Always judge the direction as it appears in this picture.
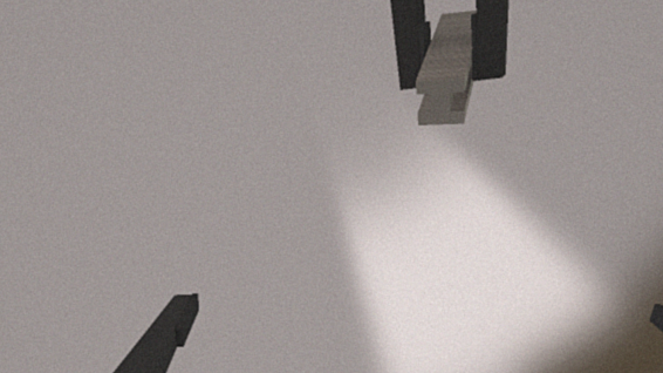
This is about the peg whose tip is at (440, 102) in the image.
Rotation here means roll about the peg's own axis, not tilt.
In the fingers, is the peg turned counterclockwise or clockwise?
clockwise
